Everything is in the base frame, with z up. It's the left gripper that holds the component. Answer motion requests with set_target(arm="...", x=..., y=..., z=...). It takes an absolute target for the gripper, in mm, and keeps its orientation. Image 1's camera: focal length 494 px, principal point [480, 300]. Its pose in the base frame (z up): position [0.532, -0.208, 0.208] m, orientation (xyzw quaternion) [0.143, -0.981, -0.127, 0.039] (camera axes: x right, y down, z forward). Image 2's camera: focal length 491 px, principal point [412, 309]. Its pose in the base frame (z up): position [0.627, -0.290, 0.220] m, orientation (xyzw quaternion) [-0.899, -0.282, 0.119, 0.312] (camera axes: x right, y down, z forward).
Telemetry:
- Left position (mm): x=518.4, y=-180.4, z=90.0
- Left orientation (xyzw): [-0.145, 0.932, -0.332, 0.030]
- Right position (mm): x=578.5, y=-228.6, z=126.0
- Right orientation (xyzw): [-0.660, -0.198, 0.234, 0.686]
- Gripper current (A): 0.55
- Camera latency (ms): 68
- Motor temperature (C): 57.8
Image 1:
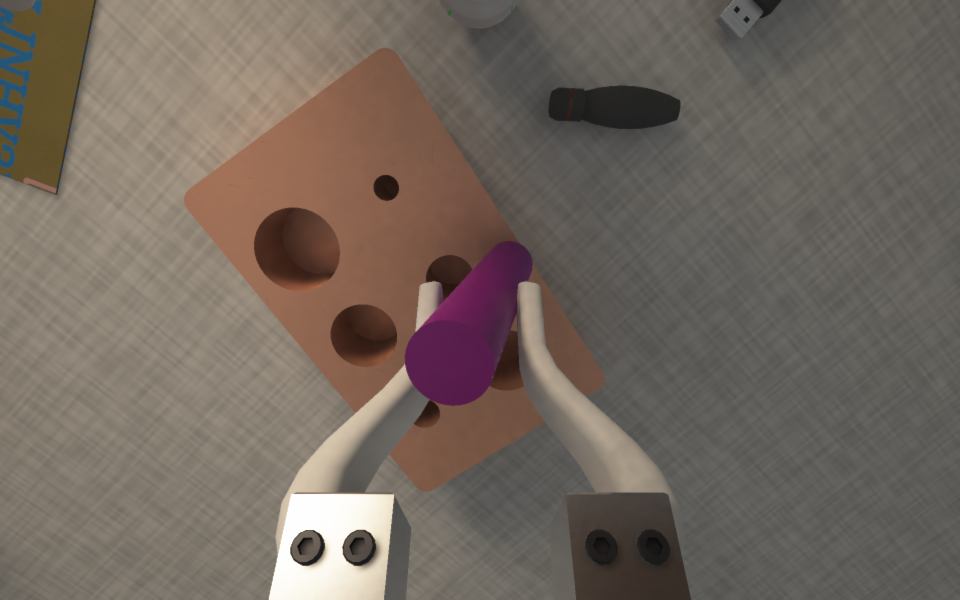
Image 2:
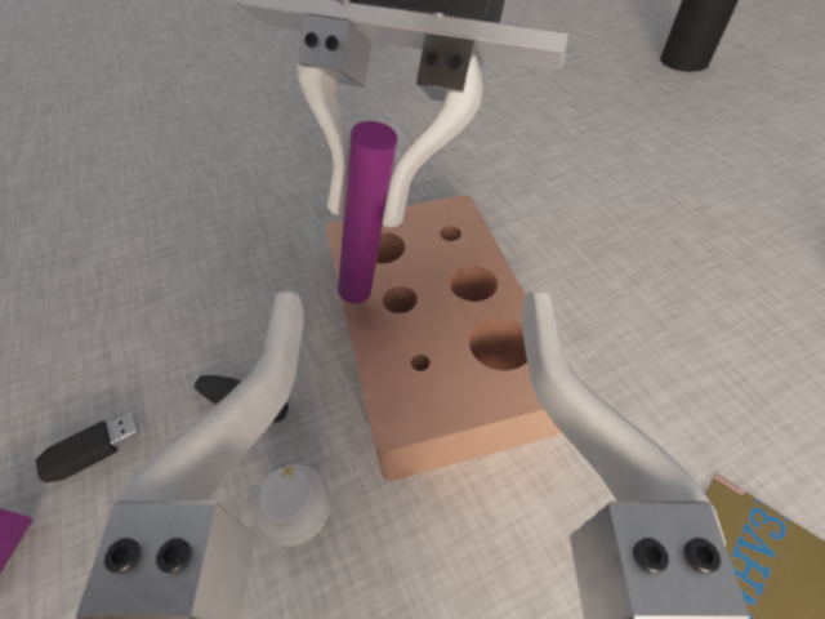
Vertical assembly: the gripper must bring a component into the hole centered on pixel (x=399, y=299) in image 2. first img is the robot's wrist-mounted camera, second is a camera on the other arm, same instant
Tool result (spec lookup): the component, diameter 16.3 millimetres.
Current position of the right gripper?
x=578.5, y=-228.6, z=126.0

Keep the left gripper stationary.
set_target(arm="left", x=518.4, y=-180.4, z=90.0)
